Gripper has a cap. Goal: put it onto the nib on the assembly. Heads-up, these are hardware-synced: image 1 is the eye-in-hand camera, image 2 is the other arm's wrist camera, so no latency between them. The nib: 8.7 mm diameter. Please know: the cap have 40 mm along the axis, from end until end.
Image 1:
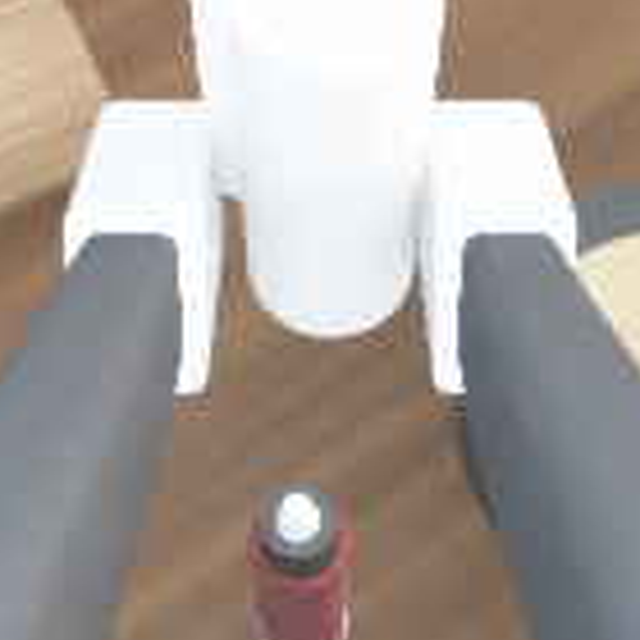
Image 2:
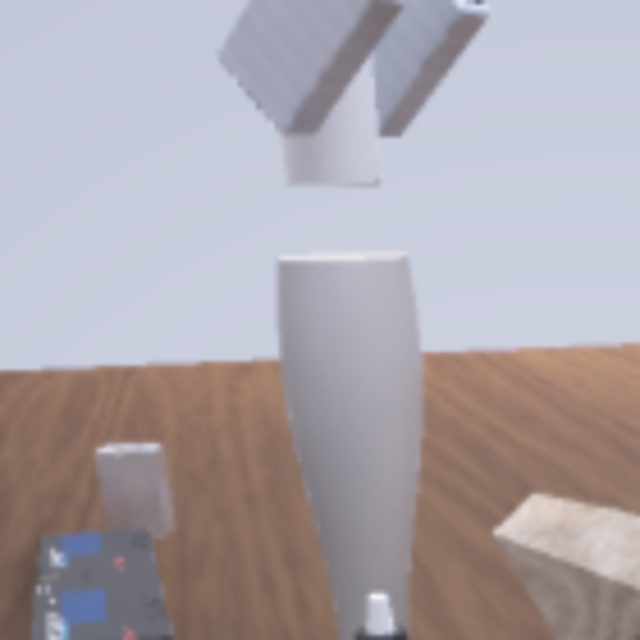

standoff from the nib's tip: 54.1 mm
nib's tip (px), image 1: (297, 506)
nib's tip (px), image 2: (377, 596)
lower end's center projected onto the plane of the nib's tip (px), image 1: (328, 472)
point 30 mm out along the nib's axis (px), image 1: (293, 408)
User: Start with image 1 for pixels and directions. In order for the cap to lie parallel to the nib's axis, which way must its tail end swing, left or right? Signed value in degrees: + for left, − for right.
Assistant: 0.0
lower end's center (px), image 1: (330, 260)
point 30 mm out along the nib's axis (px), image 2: (360, 380)
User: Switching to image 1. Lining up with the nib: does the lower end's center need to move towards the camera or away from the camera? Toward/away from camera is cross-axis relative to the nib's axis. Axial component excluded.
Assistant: towards
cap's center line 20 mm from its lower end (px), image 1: (332, 140)
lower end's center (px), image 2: (333, 184)
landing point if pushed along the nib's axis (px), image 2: (367, 589)
